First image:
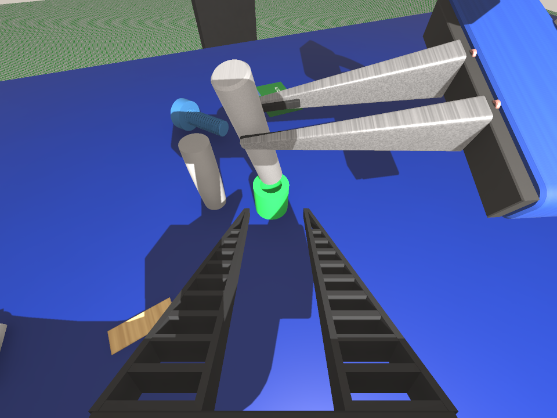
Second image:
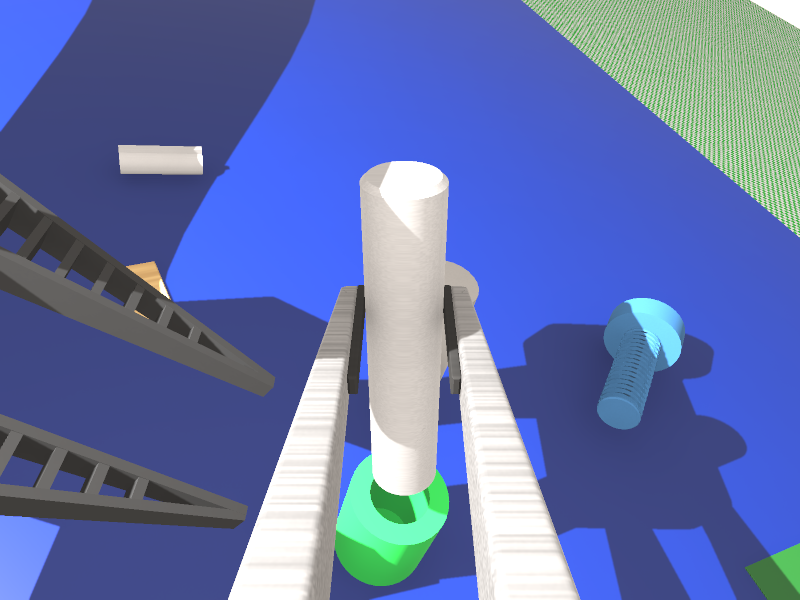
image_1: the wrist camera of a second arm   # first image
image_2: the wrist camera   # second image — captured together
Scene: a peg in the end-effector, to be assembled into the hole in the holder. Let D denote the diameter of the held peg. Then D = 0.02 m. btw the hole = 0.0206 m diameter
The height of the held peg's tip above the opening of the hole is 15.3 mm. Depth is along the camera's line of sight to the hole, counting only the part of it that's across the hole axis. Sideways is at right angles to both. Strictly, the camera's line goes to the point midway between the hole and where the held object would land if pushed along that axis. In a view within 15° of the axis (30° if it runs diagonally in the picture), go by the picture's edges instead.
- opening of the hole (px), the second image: [400, 494]
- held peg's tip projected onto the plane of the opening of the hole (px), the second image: [393, 494]
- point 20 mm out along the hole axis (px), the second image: [414, 464]
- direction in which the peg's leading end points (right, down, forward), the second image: [0.00, 0.83, 0.56]
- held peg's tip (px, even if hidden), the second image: [404, 471]
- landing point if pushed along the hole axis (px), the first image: [271, 186]
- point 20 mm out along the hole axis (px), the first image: [270, 169]
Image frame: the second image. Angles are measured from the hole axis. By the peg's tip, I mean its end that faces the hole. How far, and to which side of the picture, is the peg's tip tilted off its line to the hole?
16.2° to the right
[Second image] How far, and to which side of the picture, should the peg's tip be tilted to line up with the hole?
16.2° to the left
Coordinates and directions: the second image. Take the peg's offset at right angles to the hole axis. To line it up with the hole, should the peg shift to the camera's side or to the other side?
the other side
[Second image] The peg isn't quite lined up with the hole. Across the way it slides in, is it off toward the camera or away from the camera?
toward
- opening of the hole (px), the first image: [271, 184]
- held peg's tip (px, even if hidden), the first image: [271, 175]
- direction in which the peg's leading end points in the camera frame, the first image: [0.17, 0.35, 0.92]
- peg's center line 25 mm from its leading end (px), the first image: [264, 159]
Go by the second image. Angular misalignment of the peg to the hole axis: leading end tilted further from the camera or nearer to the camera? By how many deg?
4.6° nearer
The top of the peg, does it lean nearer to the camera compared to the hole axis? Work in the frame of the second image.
no
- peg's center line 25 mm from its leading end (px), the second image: [404, 415]
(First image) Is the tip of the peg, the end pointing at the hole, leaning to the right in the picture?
Yes
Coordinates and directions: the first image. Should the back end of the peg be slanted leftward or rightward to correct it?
It should be slanted rightward.
